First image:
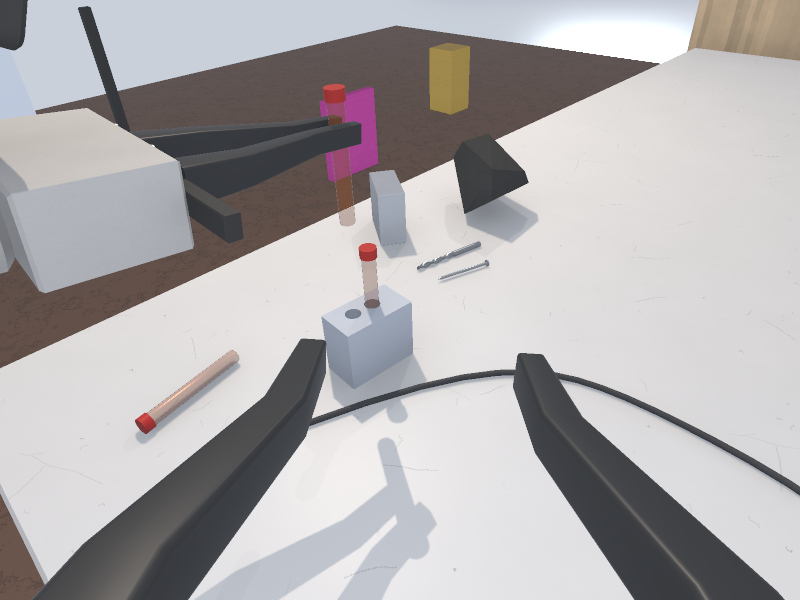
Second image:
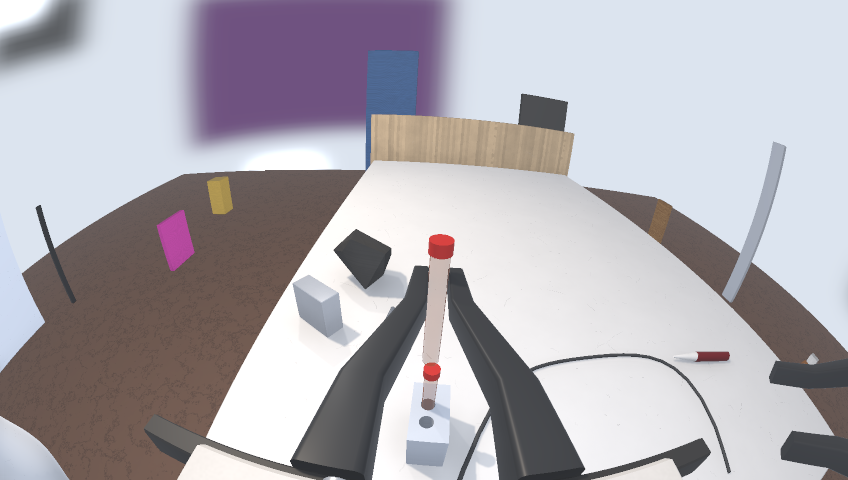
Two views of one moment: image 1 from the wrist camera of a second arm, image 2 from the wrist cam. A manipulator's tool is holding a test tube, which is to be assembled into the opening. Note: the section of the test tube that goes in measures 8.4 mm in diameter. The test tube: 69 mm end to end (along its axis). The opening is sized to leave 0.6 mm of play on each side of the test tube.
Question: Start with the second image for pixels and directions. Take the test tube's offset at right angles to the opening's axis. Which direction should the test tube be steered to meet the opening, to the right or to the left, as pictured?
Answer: It should be steered to the right.
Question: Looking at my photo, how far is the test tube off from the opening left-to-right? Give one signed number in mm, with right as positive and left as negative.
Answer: -1.8 mm
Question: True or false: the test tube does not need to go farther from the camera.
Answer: True
